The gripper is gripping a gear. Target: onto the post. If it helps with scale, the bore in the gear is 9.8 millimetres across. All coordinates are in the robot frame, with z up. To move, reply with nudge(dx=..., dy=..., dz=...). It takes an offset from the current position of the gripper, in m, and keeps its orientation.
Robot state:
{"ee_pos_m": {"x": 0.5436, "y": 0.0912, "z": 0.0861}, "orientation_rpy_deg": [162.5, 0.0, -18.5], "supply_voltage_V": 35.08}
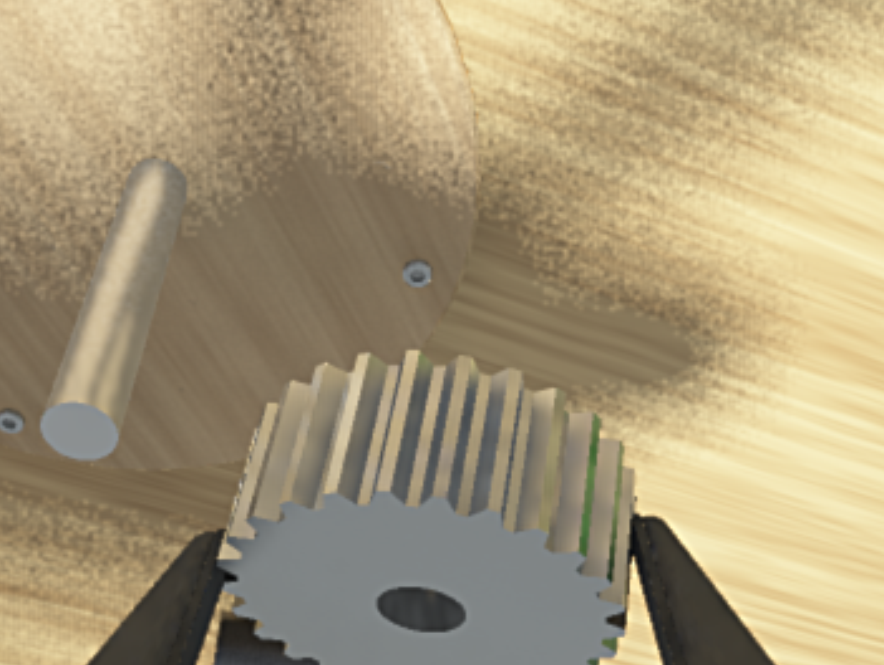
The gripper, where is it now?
{"x": 0.5436, "y": 0.0912, "z": 0.0861}
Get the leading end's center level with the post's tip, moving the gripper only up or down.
nudge(dx=0.0000, dy=0.0000, dz=-0.0131)
